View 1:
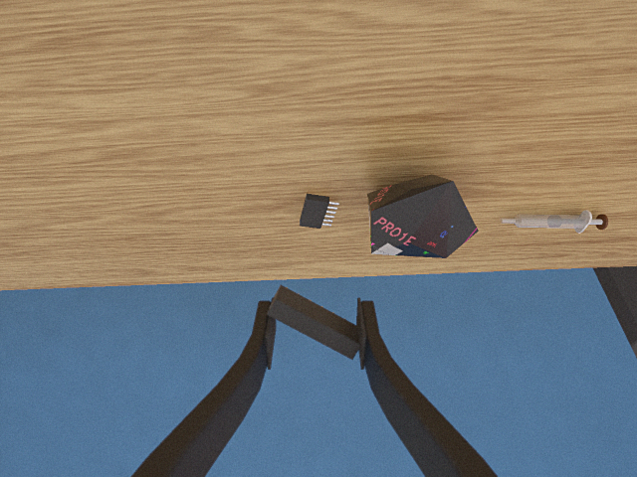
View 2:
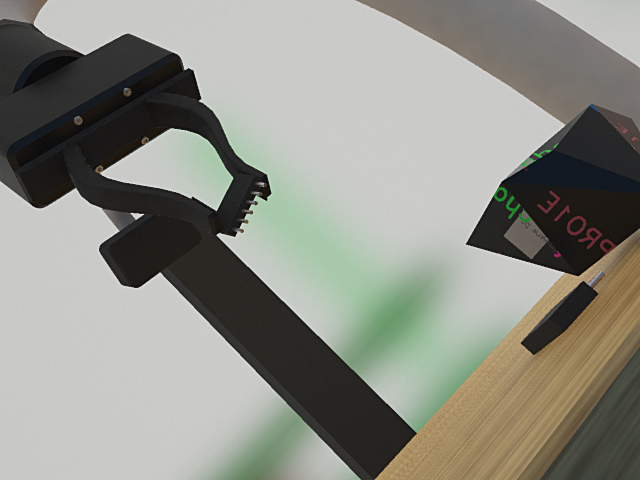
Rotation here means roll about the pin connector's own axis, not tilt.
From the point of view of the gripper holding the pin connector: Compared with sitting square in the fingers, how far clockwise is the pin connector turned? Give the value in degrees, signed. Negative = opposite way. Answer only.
29
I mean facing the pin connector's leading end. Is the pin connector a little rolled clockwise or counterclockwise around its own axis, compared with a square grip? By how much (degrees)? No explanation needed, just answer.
29° counterclockwise
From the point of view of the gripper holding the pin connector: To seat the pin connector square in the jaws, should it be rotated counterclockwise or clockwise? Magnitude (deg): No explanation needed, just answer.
29° counterclockwise
